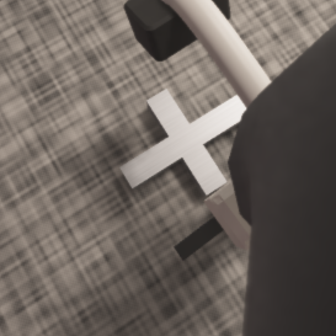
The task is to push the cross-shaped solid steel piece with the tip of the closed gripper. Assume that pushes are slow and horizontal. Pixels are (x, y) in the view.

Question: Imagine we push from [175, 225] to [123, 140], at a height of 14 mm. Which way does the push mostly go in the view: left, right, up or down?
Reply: up

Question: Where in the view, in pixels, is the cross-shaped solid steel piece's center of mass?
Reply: [185, 142]

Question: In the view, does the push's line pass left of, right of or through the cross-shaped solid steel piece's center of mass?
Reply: Left of it

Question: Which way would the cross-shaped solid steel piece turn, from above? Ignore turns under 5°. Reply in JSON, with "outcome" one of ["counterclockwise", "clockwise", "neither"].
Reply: {"outcome": "clockwise"}
